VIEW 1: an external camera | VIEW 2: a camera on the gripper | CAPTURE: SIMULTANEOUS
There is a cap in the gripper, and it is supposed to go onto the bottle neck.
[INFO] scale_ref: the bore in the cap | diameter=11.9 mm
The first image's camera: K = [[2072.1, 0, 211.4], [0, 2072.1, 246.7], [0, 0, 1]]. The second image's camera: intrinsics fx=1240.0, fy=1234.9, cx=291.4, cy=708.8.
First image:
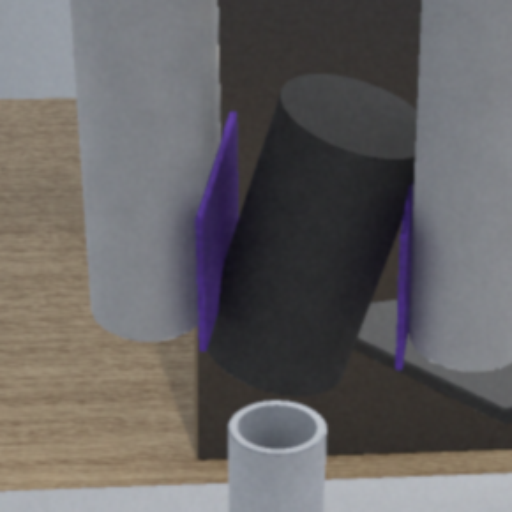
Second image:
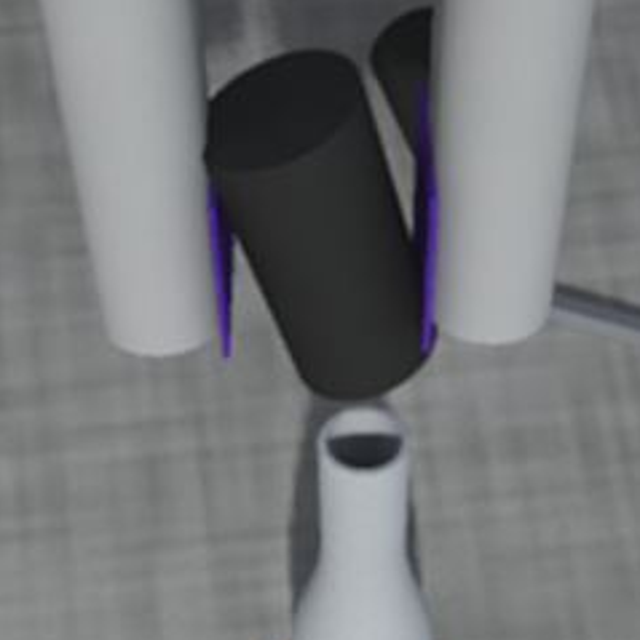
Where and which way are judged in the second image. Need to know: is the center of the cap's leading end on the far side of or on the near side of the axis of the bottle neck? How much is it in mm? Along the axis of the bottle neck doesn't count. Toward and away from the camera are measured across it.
Far side, 3.1 mm

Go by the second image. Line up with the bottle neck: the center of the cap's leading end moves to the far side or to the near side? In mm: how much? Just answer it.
Near side, 3.1 mm

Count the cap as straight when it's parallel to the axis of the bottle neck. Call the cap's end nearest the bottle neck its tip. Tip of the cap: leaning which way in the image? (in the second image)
Right

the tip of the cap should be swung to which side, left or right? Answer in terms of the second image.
left

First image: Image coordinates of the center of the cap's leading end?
x=272, y=351

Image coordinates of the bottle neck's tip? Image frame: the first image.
x=277, y=426

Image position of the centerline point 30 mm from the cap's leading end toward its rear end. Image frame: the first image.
x=356, y=118

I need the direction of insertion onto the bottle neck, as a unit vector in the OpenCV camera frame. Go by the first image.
[0.00, 0.88, 0.48]

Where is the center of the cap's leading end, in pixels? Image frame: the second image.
x=366, y=347

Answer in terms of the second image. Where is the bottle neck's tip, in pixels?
x=364, y=440

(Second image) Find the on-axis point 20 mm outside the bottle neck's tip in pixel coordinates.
x=365, y=309

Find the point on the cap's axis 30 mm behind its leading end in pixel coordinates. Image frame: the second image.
x=278, y=112

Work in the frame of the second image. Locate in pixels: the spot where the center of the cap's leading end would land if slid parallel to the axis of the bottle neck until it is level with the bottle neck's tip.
x=365, y=420

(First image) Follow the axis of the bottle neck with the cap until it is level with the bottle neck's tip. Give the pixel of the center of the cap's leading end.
x=270, y=441

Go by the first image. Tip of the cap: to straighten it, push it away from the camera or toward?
Toward

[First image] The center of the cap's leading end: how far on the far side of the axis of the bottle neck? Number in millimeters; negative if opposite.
-3.0

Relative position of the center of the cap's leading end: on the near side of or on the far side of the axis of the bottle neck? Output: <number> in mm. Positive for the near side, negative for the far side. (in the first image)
3.0
